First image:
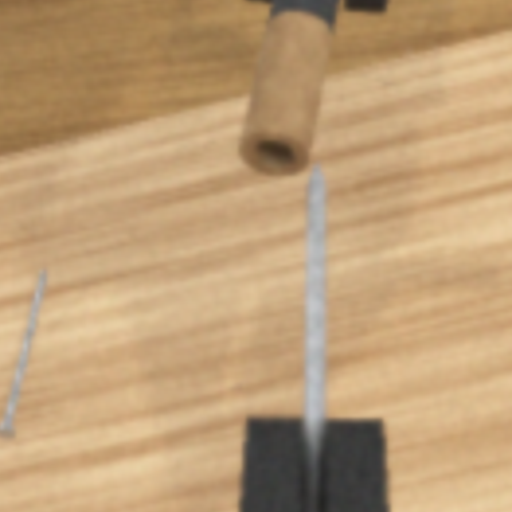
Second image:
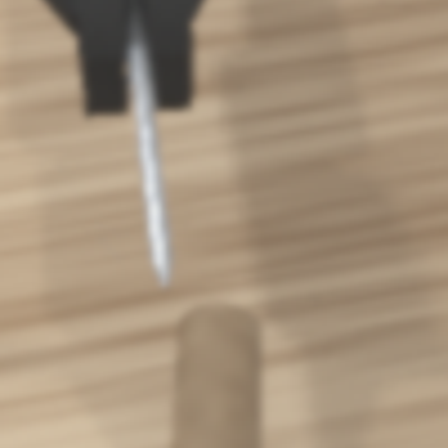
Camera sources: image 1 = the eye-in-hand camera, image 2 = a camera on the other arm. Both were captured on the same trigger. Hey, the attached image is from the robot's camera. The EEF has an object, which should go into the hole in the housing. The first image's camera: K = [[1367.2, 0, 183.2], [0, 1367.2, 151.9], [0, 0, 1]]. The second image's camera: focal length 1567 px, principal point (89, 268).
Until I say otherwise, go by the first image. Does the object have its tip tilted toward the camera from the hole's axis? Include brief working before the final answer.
If it were straight, the object would be seen about 52° from end-on
It's seen about 48° from end-on
Its back end leans 52 - 48 = 4° toward the camera, so its tip points away from the camera
Answer: No

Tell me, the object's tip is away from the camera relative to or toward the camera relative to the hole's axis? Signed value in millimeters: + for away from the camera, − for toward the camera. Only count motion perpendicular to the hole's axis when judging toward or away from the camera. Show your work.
The first image: tip at (317, 163), hole at (273, 154)
The second image: tip at (165, 288), hole at (219, 330)
Let g be the gap along the axis, d the offset away from the first image's camera, and s the offset to the right in the first image
s ≈ 4.1 mm
In the first image it looks 0.0 mm out along the axis: 0.79 g + 0.61 d - 0.01 s = 0.0
In the second image it looks 3.3 mm out along the axis: 0.76 g - 0.64 d - 0.08 s = 3.3
Solving: g = 2.3 mm, d = -2.9 mm
Answer: -2.9

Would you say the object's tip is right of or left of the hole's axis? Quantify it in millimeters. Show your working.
Tip at (317, 163), hole at (273, 154)
Gap along the axis ≈ 2.3 mm
Pushed straight in, it lands at (320, 144)
Its miss has a component of 43.8 px right
Scale that way ≈ 10.62 px/mm
Offset = 43.8 / 10.62 = 4.1 mm
Answer: 4.1 mm right

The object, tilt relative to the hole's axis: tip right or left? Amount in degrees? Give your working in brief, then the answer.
Tip at (317, 163)
30 mm back along its center line: (314, 451)
If it were straight, that would be at (262, 458)
The difference has a component of 48.7 px right
At about 12.8 px/mm, that's 48.7 / 12.8 = 3.8 mm
Its back end leans asin(3.8 / 30) = 7° that way, so its tip points left
Answer: 7 degrees left
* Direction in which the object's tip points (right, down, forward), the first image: [0.07, -0.74, 0.67]
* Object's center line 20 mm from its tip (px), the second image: (144, 112)
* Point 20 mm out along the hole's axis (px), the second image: (224, 160)
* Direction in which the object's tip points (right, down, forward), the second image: [0.06, 0.77, -0.63]
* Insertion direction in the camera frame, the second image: [-0.08, 0.74, -0.67]
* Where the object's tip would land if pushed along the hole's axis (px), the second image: (164, 309)
